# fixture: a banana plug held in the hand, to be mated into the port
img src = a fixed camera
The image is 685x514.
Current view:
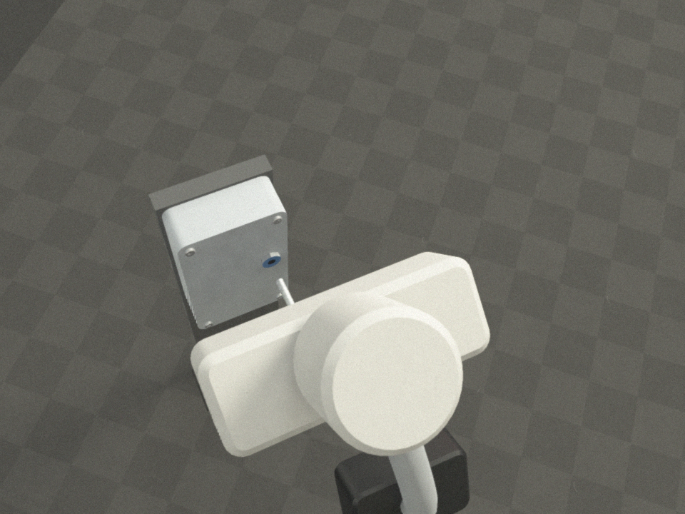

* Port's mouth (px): (271, 261)
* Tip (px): (278, 280)
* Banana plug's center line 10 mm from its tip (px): (286, 296)
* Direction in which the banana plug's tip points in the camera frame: [-0.43, -0.80, 0.42]

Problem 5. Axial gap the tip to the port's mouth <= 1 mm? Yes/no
No
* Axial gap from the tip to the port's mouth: 10.2 mm
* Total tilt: 1°
